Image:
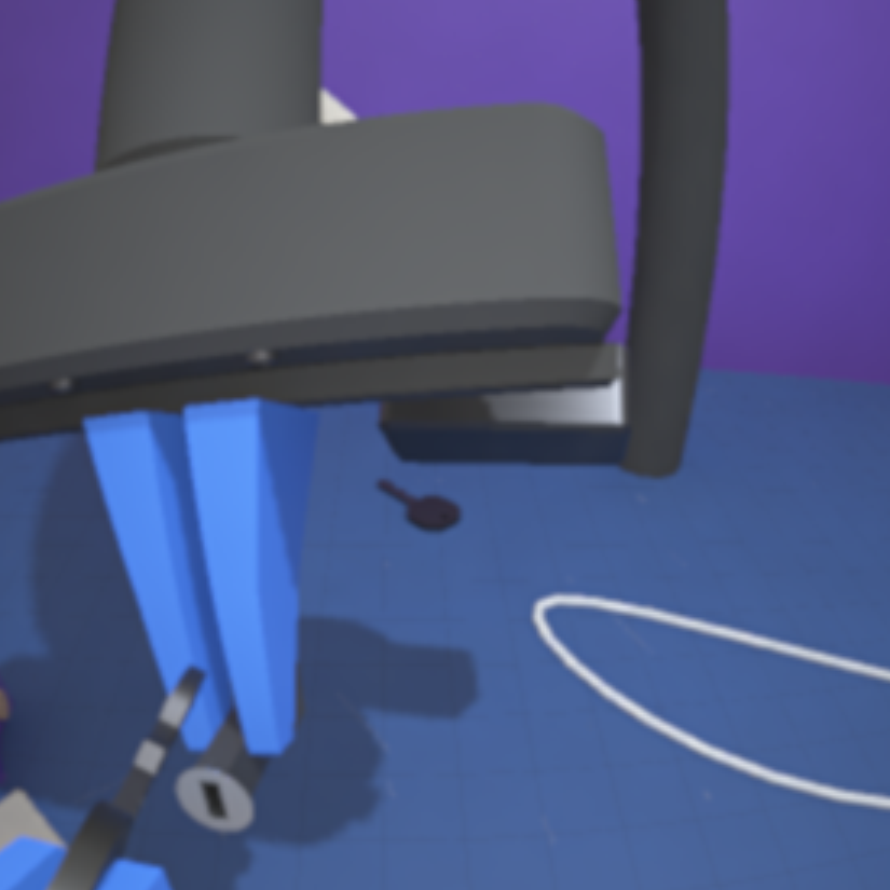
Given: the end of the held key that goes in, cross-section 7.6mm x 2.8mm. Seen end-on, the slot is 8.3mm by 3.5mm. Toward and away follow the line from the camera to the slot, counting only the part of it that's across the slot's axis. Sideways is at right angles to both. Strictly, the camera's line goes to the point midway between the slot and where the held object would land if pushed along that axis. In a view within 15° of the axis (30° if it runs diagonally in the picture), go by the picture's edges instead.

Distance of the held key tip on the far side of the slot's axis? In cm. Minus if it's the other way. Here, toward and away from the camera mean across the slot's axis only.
-2.22
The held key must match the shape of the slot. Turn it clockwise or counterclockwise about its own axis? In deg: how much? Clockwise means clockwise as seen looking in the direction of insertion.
Counterclockwise, 29.7 deg
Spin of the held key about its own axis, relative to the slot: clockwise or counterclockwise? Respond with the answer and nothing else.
Clockwise
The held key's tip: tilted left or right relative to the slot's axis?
Left
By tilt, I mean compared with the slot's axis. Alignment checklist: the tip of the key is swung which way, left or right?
left
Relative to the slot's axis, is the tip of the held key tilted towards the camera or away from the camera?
Towards
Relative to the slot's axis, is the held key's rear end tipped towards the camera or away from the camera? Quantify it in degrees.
Away, 8.6 deg
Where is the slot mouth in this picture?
(214, 800)
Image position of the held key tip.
(197, 672)
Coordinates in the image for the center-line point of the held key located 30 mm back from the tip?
(111, 836)
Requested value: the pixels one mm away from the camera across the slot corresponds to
3.9
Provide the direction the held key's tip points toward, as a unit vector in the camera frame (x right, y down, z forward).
[0.09, -0.49, 0.86]
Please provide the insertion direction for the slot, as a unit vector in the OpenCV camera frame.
[0.08, -0.34, 0.94]
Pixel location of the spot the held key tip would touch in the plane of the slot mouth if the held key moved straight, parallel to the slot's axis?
(198, 671)
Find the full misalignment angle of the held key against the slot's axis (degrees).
10.1 deg
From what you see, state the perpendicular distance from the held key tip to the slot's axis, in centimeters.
2.56 cm
